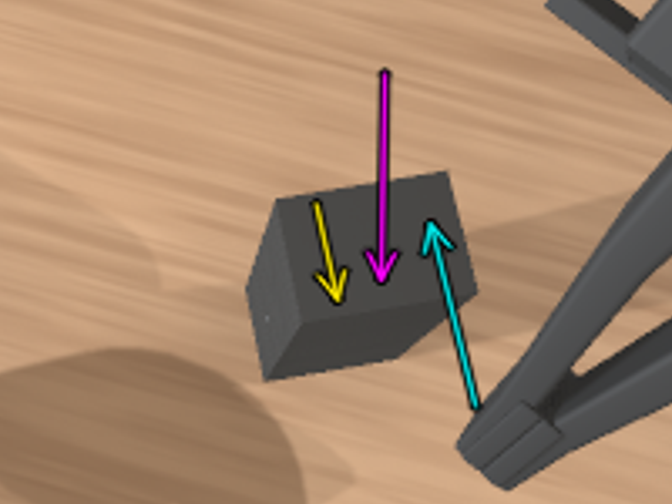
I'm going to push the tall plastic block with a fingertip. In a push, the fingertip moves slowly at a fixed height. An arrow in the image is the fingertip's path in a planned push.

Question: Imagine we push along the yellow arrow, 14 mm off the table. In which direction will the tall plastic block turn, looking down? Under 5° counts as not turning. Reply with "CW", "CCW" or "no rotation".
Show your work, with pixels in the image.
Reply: The push goes from (316, 203) to (337, 299).
In the image, it goes mostly down.
The center of mass is at (344, 290). Projected to the push's height, it's at (326, 315).
The push's line passes right of the center of mass.
Pushing down, right of the center of mass, turns it clockwise.
Answer: CW
